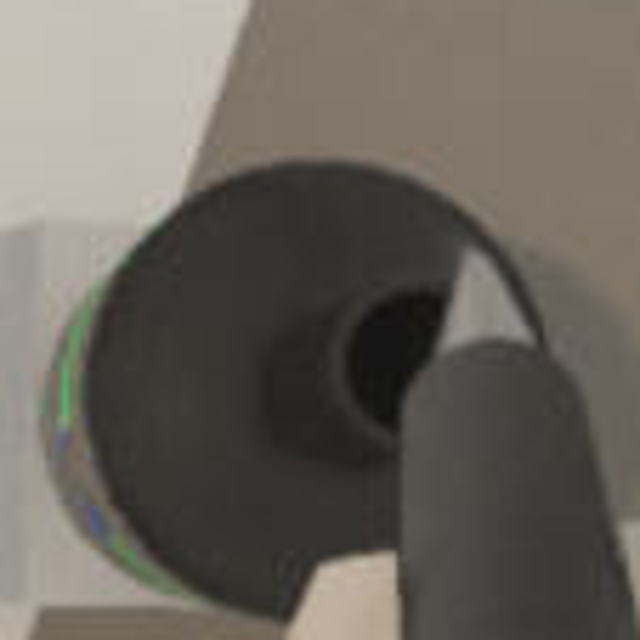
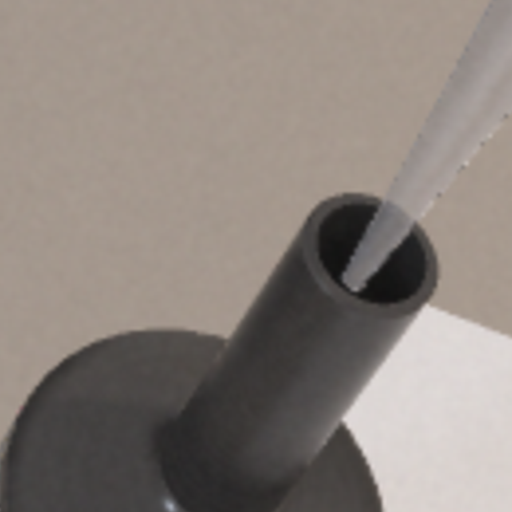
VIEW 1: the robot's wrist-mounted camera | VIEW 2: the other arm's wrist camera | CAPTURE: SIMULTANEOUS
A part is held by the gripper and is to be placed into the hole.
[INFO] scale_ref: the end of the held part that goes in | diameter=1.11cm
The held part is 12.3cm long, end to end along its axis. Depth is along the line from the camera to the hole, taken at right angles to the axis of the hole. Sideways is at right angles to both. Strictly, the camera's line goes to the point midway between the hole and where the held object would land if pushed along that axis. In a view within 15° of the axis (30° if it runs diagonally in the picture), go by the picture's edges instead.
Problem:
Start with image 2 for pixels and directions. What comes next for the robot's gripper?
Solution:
Tilt the part's back end 20° toward the camera, pivoting on its tip. Shift the part 9.3 mm away from the camera. Then push it straight in.
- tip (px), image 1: (475,265)
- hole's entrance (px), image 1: (417,363)
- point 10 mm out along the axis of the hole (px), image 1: (437,357)
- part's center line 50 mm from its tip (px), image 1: (494,426)
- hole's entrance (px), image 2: (371,253)
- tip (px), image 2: (350,283)
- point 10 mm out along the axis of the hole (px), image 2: (405,204)
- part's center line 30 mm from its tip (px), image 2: (492,75)
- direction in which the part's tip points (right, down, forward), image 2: [-0.44, 0.77, 0.46]
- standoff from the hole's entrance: 5.2 mm
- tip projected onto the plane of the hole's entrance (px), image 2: (333,308)
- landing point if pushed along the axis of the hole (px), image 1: (464,269)

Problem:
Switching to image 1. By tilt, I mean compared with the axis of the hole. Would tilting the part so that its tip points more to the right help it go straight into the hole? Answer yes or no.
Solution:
no
